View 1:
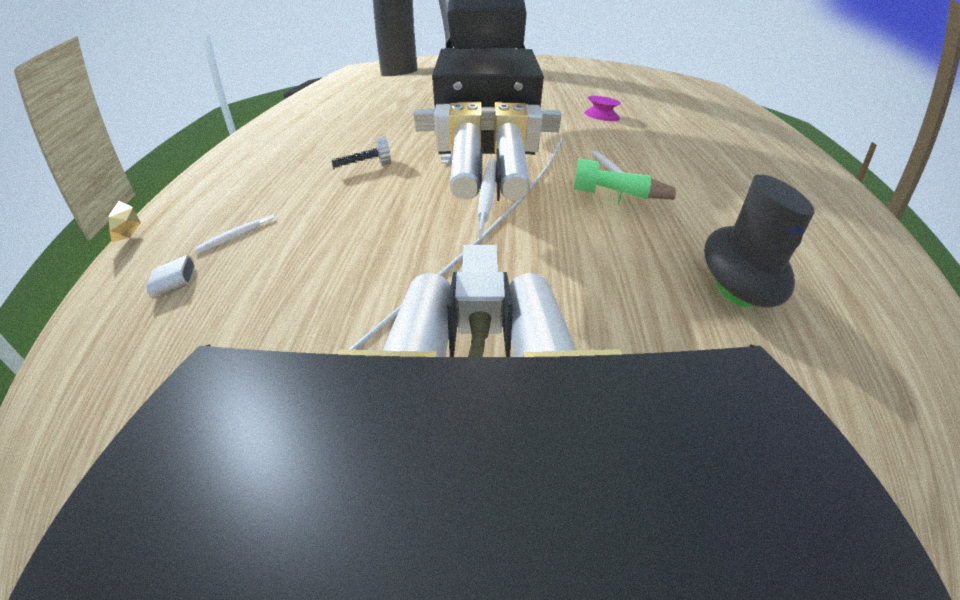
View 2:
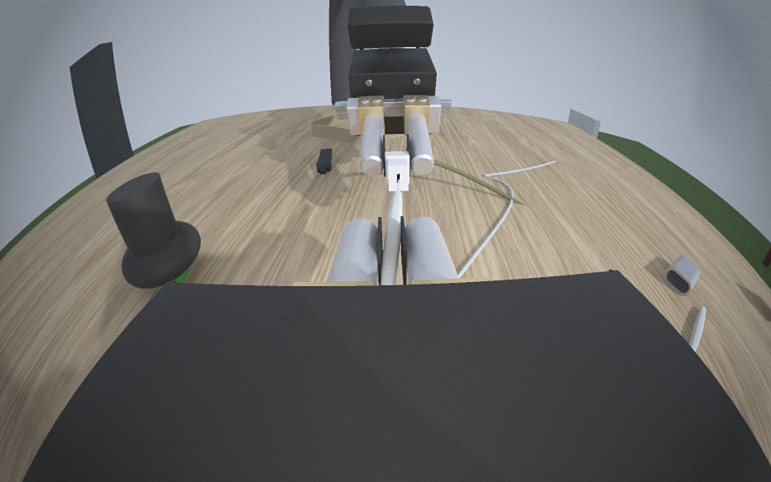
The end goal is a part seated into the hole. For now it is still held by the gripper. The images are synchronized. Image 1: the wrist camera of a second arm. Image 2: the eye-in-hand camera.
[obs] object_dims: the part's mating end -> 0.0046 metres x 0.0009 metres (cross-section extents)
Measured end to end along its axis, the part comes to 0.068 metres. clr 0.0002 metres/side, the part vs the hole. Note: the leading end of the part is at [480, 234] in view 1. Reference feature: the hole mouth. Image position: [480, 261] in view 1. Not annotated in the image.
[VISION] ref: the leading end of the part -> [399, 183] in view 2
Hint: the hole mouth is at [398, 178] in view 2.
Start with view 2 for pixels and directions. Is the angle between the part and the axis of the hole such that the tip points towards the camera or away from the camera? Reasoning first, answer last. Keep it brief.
If it were straight, the part would be seen about 21° from end-on
It's seen about 27° from end-on
Its back end leans 27 - 21 = 6° away from the camera, so its tip points towards the camera
So: towards
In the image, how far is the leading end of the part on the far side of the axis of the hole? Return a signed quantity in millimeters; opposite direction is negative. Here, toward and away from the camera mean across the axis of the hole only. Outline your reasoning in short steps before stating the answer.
View 2: tip at [399, 183], hole at [398, 178]
View 1: tip at [480, 234], hole at [480, 261]
Let g be the gap along the axis, d the offset away from view 2's camera, and s the offset to the right in view 2
s ≈ 0.1 mm
In view 2 it looks 2.5 mm out along the axis: 0.35 g + 0.94 d = 2.5
In view 1 it looks 9.4 mm out along the axis: 0.68 g - 0.73 d + 0.06 s = 9.4
Solving: g = 11.9 mm, d = -1.8 mm
So: -1.8
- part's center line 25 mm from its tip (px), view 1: [485, 201]
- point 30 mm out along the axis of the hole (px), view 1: [480, 209]
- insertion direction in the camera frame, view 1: [0.00, 0.76, -0.65]
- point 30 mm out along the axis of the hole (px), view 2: [400, 202]
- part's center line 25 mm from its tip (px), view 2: [395, 211]
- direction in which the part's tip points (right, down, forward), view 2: [0.09, -0.62, 0.78]
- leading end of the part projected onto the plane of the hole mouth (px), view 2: [398, 175]
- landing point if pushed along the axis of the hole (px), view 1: [480, 257]
